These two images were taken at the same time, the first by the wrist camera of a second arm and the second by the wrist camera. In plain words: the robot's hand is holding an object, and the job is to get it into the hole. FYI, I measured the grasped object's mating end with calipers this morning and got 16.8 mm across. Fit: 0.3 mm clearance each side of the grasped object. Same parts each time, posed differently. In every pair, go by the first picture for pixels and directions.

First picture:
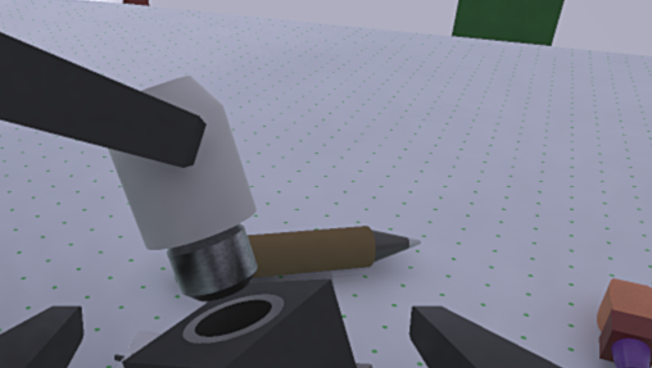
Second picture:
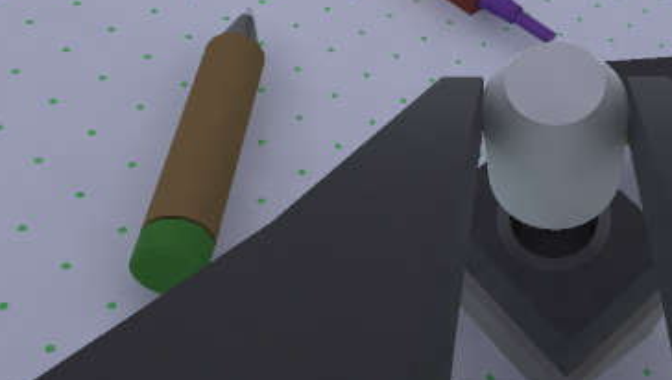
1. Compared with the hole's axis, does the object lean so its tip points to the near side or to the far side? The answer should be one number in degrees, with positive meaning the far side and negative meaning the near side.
-1
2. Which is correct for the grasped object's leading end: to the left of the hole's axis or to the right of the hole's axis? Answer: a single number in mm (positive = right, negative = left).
-0.1
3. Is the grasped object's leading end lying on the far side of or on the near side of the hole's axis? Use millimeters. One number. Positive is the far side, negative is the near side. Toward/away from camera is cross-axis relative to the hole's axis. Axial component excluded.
0.1
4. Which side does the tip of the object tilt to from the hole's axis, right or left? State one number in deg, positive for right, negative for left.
0
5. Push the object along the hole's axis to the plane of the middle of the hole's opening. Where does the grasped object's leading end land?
(232,317)

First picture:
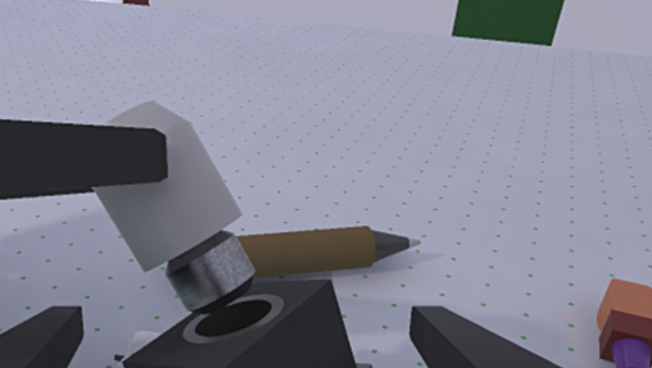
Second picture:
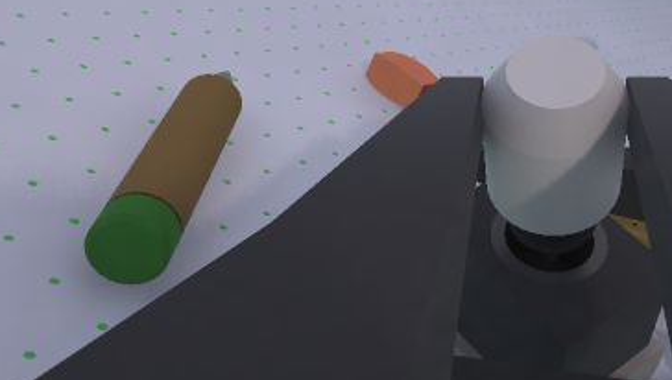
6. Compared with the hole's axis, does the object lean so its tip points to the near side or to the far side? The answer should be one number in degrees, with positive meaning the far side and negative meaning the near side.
-9
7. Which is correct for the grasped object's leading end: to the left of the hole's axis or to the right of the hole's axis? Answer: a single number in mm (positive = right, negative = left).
0.0
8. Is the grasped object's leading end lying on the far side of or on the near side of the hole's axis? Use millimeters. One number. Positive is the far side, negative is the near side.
0.0
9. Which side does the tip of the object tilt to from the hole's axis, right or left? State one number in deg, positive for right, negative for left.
11
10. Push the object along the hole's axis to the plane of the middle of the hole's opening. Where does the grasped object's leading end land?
(233,317)

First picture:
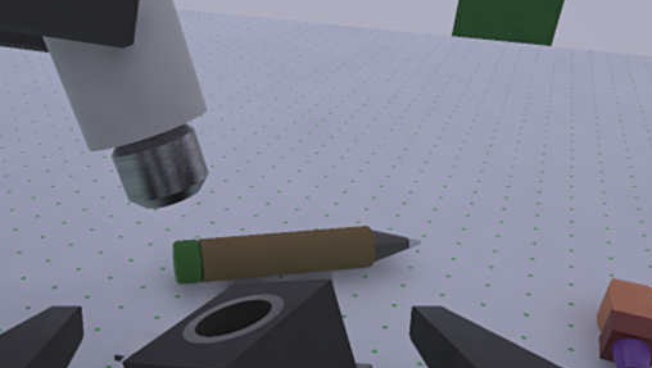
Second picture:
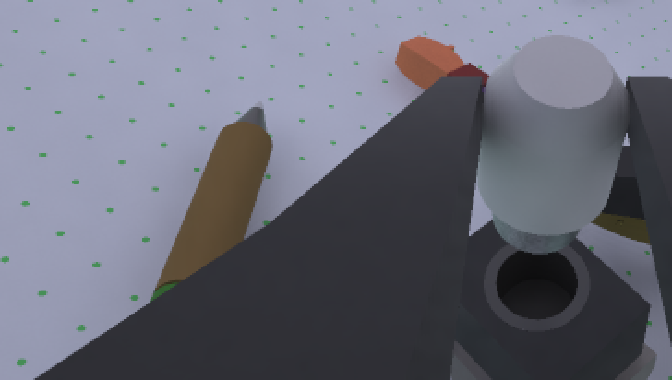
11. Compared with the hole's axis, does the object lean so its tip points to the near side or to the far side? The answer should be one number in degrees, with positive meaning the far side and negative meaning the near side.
6
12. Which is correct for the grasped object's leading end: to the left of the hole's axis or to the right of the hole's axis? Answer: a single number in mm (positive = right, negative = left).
-3.4
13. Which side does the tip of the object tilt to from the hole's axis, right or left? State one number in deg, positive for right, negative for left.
0
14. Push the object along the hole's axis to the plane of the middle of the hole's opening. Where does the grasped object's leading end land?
(218,322)

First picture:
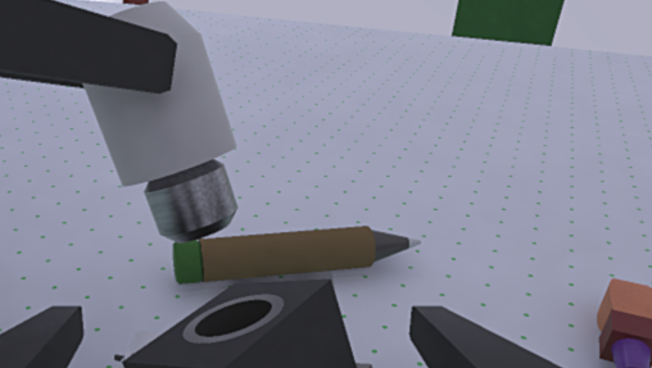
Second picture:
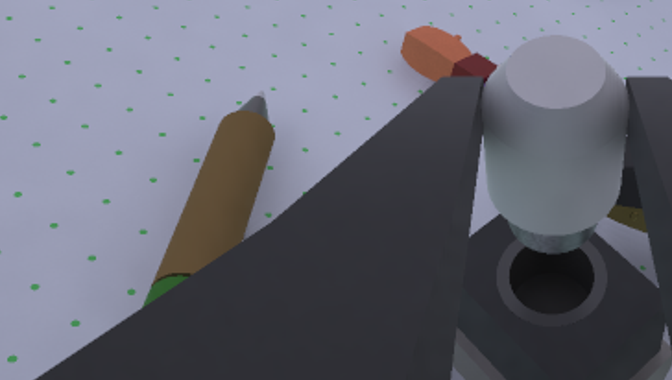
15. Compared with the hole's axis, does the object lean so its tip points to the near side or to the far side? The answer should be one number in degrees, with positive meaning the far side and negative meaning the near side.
0
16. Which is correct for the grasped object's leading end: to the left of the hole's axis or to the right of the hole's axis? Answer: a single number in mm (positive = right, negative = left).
0.0
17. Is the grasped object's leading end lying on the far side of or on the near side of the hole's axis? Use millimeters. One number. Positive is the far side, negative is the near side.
0.0
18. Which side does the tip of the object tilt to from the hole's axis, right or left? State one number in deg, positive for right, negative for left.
0
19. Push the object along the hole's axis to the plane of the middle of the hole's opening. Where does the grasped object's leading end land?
(233,317)

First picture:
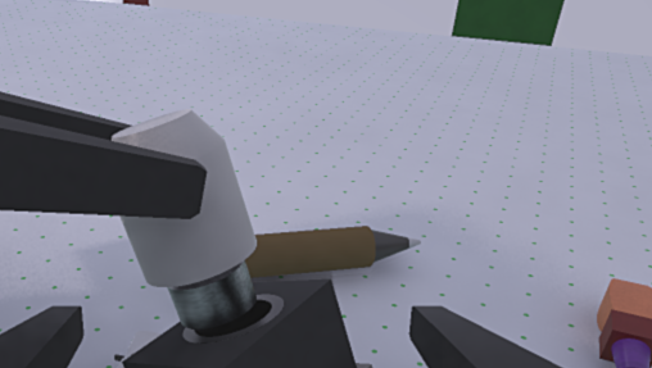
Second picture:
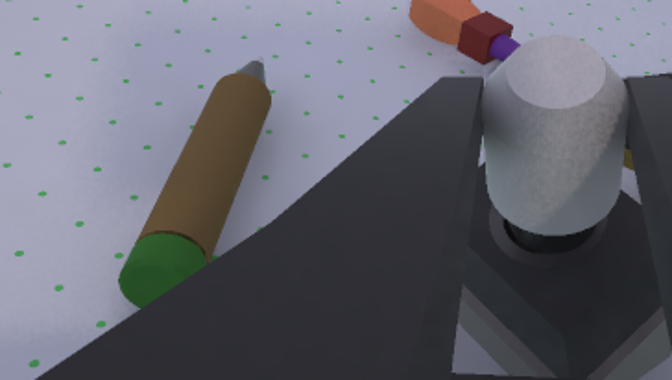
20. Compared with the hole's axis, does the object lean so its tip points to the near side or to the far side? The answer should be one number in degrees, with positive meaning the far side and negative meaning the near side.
5
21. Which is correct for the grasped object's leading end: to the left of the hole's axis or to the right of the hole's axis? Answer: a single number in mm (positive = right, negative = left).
-2.3
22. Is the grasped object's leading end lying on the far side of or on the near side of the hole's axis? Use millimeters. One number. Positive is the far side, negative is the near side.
-1.0
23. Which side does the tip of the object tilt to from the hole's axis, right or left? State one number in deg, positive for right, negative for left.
0
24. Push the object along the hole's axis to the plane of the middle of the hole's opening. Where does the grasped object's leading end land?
(223,322)
